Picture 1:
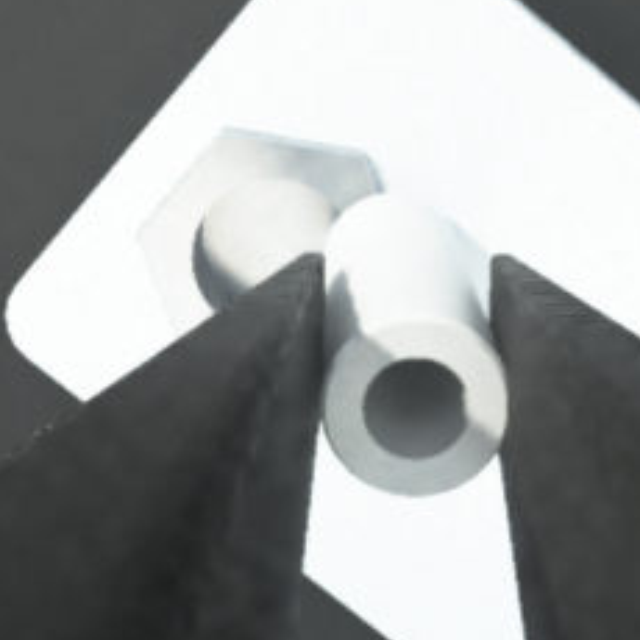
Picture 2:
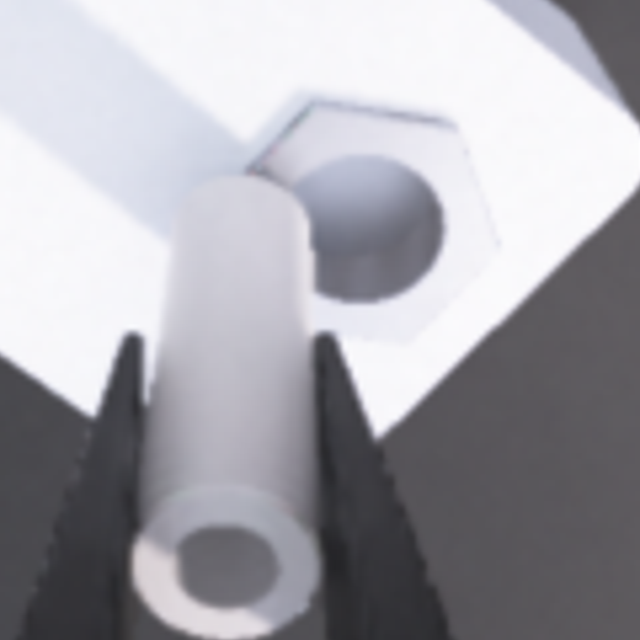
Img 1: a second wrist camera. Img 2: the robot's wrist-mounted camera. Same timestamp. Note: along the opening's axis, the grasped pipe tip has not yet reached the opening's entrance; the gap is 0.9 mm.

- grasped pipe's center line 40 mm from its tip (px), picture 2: (228, 494)
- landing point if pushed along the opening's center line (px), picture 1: (392, 258)

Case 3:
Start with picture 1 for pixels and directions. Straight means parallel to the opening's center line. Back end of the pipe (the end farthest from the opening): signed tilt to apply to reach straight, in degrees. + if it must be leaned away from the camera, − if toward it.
2°

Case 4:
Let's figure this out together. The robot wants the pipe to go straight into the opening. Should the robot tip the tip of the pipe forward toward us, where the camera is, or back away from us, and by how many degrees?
Forward toward us, 2 degrees.
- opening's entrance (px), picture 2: (361, 230)
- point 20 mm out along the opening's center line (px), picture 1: (258, 315)
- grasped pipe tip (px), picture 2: (239, 236)
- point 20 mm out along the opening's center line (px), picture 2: (379, 334)
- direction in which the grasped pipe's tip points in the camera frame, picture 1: [-0.01, -0.16, 0.99]
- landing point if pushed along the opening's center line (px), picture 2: (239, 232)
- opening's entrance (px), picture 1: (273, 259)

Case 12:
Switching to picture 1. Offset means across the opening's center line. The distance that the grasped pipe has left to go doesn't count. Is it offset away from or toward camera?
Toward

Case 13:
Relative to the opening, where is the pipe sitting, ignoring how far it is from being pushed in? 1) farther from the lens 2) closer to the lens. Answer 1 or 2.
2

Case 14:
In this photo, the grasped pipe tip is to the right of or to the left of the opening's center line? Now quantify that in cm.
right, 1.36 cm

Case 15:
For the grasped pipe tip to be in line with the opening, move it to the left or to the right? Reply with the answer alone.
left
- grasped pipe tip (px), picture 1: (392, 260)
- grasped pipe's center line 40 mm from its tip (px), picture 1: (410, 375)
